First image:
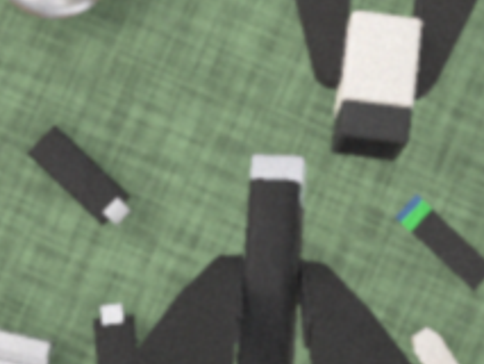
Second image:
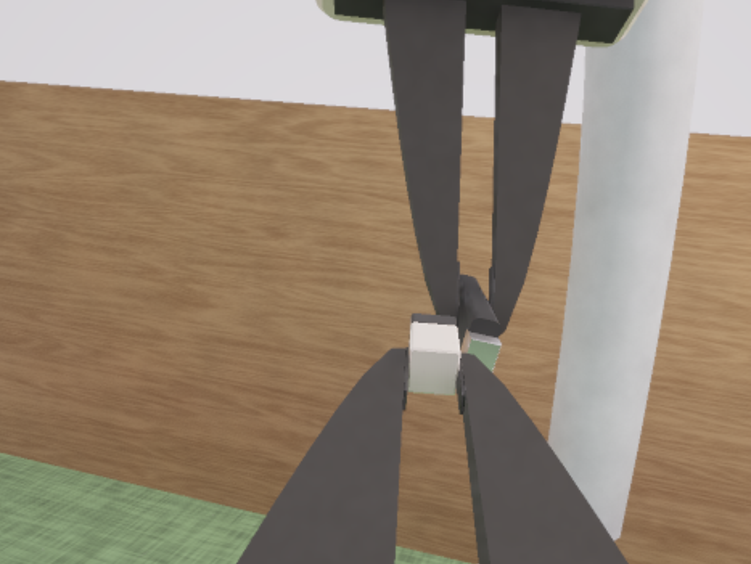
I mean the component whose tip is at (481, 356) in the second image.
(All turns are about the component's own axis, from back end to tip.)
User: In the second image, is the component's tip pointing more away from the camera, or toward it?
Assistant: toward
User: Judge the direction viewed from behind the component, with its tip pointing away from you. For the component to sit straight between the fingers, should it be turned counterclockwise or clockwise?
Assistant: clockwise
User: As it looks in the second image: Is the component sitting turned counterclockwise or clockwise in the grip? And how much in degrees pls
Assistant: clockwise, 9.5°
